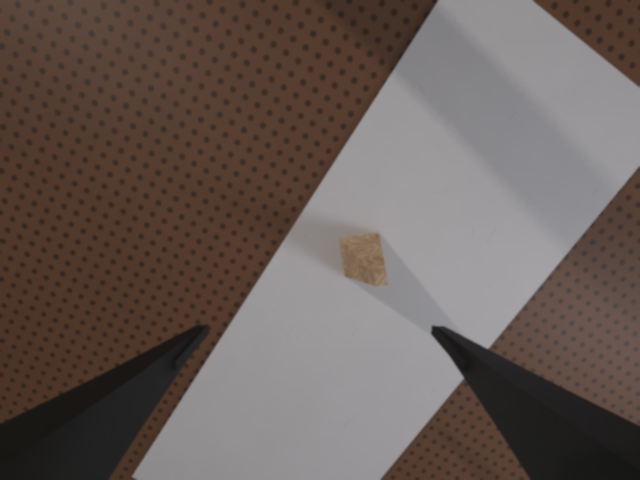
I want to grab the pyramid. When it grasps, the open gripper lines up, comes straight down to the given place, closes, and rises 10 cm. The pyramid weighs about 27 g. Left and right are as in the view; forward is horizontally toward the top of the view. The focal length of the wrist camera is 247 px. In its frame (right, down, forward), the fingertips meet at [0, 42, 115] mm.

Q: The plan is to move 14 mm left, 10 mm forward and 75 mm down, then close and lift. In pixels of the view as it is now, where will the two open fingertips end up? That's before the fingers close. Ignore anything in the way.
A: [233, 266] and [369, 266]

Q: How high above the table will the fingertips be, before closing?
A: 46 mm

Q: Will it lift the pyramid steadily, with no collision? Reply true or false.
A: false

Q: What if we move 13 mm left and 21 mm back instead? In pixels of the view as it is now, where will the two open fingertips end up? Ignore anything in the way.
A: [184, 369] and [400, 370]

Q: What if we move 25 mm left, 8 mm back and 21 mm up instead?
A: [122, 374] and [389, 375]

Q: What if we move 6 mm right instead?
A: [222, 328] and [443, 329]

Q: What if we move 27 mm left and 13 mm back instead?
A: [155, 354] and [372, 354]

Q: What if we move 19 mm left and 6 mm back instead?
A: [170, 340] and [389, 340]

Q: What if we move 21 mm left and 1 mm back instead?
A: [165, 330] and [385, 331]

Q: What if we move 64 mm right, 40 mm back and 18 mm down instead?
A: [342, 379] and [526, 380]

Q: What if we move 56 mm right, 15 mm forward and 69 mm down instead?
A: [326, 262] and [466, 262]
